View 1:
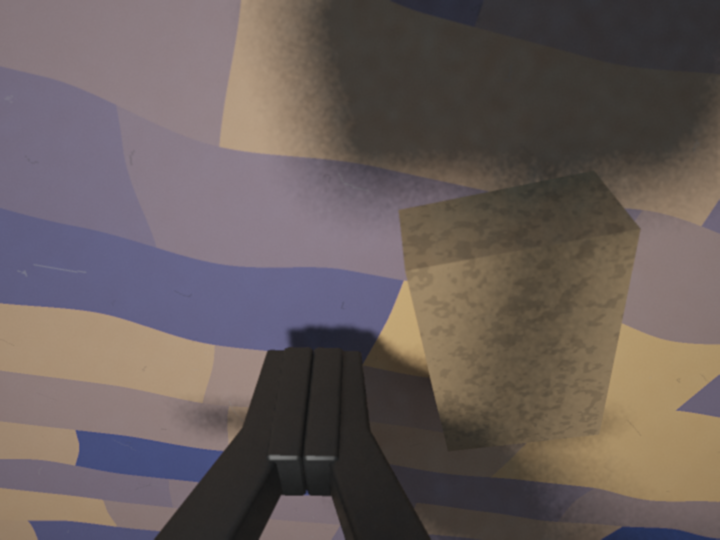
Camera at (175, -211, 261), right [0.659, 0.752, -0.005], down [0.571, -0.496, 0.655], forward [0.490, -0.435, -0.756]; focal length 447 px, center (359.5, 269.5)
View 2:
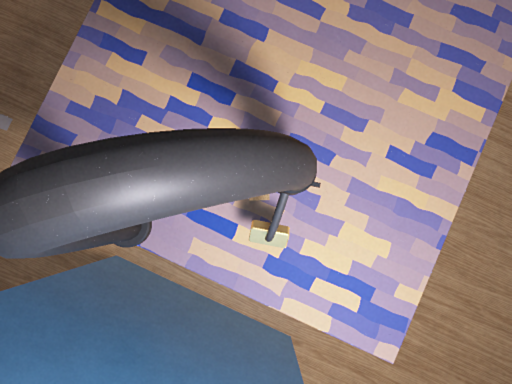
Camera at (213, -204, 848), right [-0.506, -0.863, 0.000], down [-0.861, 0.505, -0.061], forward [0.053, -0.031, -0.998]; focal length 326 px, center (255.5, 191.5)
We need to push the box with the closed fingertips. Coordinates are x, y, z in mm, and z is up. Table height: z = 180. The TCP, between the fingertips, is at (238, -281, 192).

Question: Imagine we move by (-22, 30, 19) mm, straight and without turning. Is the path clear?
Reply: Yes.
